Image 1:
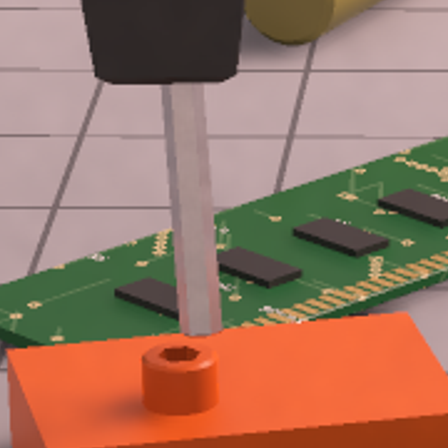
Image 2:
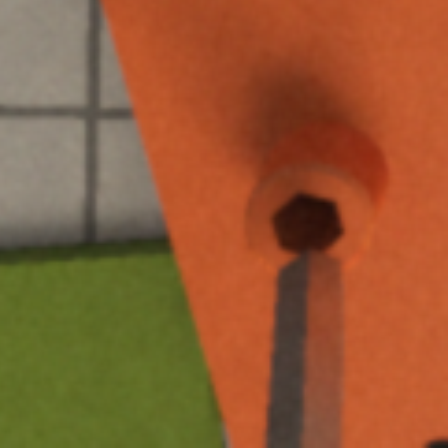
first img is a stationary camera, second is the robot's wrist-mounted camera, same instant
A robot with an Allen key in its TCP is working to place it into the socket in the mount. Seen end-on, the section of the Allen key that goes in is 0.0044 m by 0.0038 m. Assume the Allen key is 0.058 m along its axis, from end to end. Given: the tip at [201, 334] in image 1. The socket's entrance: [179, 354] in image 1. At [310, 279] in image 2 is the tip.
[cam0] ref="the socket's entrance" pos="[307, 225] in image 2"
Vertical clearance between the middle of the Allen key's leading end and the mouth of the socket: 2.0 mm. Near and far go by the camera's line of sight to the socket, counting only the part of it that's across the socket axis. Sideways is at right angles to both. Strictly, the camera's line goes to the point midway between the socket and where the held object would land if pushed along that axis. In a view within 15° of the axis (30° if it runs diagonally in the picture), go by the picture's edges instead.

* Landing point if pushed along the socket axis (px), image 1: [202, 351]
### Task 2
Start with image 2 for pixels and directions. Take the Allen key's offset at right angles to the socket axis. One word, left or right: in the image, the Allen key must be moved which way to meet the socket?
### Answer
left
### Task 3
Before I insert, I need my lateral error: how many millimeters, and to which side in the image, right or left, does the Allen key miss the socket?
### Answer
1.3 mm, right
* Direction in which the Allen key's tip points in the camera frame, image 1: [0.07, 0.98, 0.20]
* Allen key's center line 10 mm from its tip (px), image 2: [307, 375]
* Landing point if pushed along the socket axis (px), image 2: [317, 260]
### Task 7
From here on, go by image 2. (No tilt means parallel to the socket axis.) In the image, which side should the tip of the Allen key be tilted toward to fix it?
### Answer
Right
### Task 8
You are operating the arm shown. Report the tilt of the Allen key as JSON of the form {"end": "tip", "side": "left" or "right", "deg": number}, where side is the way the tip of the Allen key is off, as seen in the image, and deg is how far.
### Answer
{"end": "tip", "side": "left", "deg": 9.2}
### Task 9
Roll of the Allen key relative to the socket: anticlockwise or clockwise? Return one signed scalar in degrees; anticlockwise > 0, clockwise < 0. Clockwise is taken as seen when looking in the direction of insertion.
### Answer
-12.2
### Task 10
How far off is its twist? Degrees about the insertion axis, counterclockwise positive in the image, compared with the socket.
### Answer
-12.2
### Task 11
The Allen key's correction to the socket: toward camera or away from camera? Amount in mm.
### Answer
Toward camera, 2.1 mm.
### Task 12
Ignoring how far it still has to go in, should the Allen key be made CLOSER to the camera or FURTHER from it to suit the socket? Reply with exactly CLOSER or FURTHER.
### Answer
CLOSER
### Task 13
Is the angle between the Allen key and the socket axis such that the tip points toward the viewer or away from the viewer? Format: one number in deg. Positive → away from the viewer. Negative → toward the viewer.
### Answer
6.7
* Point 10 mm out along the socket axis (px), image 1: [176, 264]
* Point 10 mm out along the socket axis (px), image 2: [268, 327]
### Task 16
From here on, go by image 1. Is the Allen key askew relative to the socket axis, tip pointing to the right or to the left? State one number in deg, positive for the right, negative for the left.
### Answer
2.6
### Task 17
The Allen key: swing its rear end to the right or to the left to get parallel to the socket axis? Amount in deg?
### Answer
Right, 2.6°
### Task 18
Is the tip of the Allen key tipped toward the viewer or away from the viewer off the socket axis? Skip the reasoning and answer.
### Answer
Toward
